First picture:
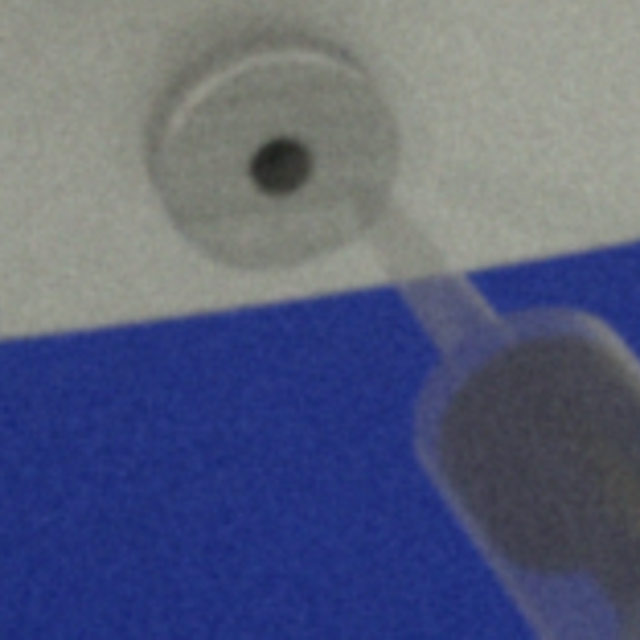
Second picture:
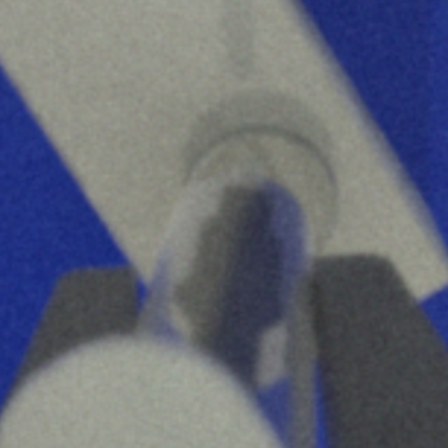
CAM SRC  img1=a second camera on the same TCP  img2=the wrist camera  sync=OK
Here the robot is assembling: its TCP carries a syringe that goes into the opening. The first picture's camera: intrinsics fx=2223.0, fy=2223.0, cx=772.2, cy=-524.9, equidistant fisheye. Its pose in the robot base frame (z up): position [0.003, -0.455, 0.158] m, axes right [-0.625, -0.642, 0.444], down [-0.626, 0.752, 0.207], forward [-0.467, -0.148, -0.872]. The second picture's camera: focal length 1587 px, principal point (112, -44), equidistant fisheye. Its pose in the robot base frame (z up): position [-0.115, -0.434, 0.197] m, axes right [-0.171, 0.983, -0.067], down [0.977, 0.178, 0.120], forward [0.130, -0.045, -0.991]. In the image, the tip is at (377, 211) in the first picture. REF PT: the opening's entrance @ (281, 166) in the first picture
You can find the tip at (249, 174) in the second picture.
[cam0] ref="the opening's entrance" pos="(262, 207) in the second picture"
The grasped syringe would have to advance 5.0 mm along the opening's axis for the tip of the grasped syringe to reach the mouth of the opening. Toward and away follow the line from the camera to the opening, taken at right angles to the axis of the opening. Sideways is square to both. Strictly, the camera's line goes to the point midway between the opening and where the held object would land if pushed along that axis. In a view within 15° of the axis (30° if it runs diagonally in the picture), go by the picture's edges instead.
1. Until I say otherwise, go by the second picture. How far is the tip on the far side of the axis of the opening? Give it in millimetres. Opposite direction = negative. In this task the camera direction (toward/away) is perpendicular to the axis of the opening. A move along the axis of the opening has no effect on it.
-5.1
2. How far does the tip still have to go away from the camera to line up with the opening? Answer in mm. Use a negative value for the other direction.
5.1
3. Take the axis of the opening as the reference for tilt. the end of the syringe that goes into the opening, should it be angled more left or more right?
left
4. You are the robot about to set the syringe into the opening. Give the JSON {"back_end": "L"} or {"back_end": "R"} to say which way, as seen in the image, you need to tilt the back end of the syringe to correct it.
{"back_end": "R"}
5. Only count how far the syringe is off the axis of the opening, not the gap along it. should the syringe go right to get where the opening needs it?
yes
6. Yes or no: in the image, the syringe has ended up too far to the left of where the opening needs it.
Yes
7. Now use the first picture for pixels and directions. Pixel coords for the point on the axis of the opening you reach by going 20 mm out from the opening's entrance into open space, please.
(371, 329)
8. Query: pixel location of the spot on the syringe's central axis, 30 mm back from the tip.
(562, 457)
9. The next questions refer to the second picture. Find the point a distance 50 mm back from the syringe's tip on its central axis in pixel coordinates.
(225, 344)
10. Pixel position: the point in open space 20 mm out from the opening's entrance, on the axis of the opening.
(267, 264)
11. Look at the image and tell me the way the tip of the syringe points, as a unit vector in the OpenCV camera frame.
[0.12, -0.12, 0.99]
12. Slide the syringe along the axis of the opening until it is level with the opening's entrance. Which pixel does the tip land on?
(248, 162)
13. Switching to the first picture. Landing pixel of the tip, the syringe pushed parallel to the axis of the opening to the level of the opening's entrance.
(355, 174)
